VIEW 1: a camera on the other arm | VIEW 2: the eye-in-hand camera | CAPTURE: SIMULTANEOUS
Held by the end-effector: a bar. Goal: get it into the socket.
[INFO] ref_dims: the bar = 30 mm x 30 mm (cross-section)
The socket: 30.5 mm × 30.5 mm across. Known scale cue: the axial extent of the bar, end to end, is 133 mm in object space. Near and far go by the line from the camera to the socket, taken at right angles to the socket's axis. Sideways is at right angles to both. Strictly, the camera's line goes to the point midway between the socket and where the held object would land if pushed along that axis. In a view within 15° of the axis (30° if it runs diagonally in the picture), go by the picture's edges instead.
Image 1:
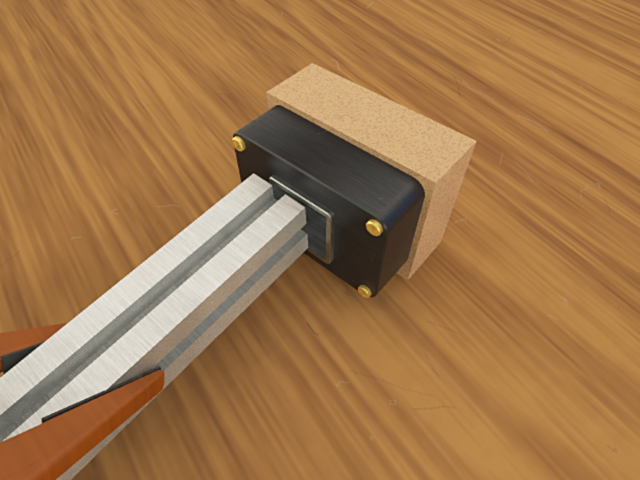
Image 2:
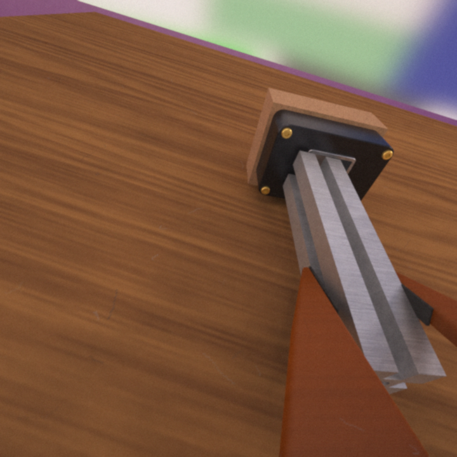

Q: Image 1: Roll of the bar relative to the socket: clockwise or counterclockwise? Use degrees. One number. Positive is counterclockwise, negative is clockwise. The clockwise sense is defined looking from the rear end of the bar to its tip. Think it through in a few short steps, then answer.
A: Across its tip, its midline runs from (258, 195) to (306, 228)
Matched to the socket, that would run from (258, 196) to (306, 228)
So it's rolled about 1° clockwise
So: -1
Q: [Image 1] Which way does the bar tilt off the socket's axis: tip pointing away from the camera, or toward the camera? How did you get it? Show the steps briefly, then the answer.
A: If it were straight, the bar would be seen about 63° from end-on
It's seen about 66° from end-on
Its rear end leans 66 - 63 = 3° away from the camera, so its tip points toward the camera
So: toward
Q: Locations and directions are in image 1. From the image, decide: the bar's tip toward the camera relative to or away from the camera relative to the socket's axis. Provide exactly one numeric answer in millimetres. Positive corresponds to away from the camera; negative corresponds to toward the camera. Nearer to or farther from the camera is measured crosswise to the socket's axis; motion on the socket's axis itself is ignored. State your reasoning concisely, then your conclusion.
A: Image 1: tip at (281, 211), socket at (299, 222)
Image 2: tip at (310, 173), socket at (322, 176)
Let g be the gap along the axis, d the offset away from image 1's camera, and s the offset downward in image 1
s ≈ -8.9 mm
In image 1 it looks 2.8 mm out along the axis: 0.89 g + 0.46 d + 0.01 s = 2.8
In image 2 it looks -6.4 mm across the axis (right is positive): -0.97 d + 0.23 s = -6.4
Solving: g = 0.9 mm, d = 4.5 mm
So: 4.5
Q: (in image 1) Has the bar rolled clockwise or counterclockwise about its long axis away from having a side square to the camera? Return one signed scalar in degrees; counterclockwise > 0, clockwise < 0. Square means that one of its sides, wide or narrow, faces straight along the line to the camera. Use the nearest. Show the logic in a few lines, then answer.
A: Across its tip, its midline runs from (258, 195) to (306, 228)
Square to the camera, that would run from (259, 186) to (304, 236)
So it's rolled about 31° counterclockwise
So: 31
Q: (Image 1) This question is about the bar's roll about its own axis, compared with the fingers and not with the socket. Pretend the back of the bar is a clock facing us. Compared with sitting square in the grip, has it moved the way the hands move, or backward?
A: It has moved the way the hands move, 14°.
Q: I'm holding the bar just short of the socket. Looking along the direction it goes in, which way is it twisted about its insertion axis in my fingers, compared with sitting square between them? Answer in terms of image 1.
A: Clockwise
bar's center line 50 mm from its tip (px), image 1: (197, 286)
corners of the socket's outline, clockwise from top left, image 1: (272, 182), (326, 217), (325, 260), (277, 227)
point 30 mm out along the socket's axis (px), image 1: (251, 264)
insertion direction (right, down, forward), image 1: [0.64, -0.61, 0.47]
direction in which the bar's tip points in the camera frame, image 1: [0.64, -0.64, 0.42]
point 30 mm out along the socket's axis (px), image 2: (334, 202)
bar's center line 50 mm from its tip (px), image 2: (327, 224)
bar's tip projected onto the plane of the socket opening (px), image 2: (310, 172)
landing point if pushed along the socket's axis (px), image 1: (283, 210)
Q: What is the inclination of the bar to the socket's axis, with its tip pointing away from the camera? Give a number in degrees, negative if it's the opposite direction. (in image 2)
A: -2
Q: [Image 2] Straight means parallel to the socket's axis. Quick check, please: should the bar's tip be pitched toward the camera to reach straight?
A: No
